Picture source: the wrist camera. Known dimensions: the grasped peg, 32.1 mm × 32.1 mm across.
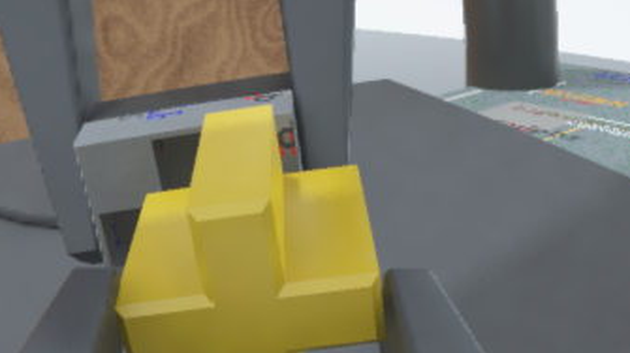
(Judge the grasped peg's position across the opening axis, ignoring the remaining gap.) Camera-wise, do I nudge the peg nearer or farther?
farther
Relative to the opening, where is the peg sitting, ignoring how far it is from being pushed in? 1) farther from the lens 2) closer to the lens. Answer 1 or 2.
2
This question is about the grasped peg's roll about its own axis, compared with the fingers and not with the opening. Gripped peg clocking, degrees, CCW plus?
+9°
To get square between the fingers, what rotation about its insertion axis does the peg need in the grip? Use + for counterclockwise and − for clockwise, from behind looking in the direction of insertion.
-9°
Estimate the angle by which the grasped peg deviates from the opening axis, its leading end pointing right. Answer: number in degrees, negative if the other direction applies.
0
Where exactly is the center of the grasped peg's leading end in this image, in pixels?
(256, 204)
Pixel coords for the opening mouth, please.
(201, 227)
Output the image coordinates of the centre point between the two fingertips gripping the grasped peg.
(251, 301)
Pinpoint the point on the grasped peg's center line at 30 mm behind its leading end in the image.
(251, 300)
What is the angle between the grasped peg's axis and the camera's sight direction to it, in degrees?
24 degrees
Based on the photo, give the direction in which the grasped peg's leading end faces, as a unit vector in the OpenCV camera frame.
[0.04, -0.54, 0.84]
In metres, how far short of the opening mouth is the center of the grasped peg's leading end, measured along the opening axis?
0.007 m
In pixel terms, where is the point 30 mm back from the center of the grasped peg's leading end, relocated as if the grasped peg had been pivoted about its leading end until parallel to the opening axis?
(251, 300)
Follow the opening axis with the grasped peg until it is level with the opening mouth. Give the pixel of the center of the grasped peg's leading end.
(256, 188)
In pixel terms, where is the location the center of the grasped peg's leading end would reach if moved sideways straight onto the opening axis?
(198, 245)
